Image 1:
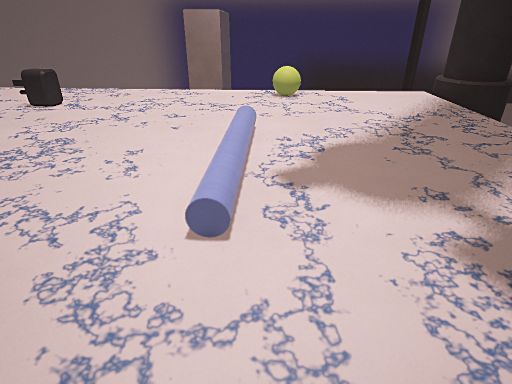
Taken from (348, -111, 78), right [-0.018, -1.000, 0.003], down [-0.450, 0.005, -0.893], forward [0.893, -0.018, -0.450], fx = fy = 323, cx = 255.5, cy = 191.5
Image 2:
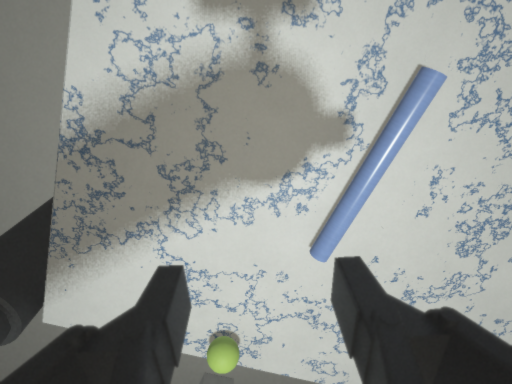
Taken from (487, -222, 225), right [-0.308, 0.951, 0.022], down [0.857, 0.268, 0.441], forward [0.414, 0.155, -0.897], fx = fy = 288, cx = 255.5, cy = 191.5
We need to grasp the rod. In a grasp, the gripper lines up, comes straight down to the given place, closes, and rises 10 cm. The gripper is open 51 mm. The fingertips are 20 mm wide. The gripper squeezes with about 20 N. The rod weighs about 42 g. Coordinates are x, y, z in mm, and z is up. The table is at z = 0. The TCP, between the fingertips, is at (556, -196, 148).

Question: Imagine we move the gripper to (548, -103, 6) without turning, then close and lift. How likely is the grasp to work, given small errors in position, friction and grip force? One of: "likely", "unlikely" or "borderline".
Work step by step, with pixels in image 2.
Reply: Open fingertips: (332, 178) and (393, 175)
Their height above the table: 6 mm
Way in: clear.
The fingers overlap it by 13 mm from their tips.
Width at the pads: 28 mm
Once gripped, the pads press on it head-on.
Weight: about 42 g
Center of mass: (367, 177), 1 mm horizontally from the middle of where it's gripped
The pads can hold that.
Answer: likely

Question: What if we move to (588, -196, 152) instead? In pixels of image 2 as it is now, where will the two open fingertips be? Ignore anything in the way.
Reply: (168, 352) and (300, 345)

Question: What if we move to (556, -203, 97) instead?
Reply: (193, 209) and (293, 204)
